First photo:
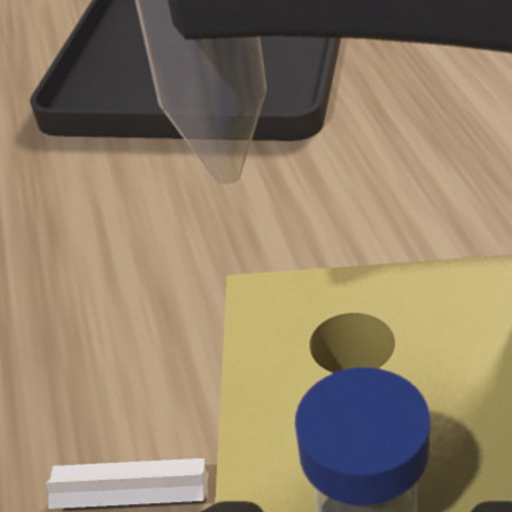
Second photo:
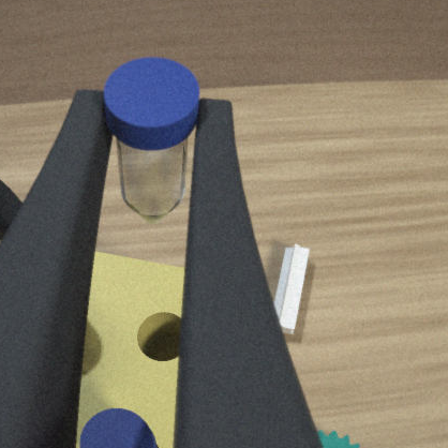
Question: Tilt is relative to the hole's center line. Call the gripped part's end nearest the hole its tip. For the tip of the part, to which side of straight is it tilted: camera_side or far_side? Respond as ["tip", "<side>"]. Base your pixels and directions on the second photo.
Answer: ["tip", "far_side"]

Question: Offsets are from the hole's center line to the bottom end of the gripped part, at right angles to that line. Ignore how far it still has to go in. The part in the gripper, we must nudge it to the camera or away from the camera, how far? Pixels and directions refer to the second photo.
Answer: To the camera, 16.0 mm.

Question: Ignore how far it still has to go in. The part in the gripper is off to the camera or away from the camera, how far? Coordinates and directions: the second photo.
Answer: Away from the camera, 16.0 mm.

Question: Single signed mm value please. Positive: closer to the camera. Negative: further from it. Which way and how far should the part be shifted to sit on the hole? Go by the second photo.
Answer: 16.0

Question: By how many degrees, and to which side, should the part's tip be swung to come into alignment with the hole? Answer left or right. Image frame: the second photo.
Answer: 5 degrees, right

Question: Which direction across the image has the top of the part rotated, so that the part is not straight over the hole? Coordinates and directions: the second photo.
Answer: Right

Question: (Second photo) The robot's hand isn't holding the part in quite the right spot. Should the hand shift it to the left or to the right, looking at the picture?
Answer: It should shift it to the left.

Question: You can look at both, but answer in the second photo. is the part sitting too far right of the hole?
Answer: yes

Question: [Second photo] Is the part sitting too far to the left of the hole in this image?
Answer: No
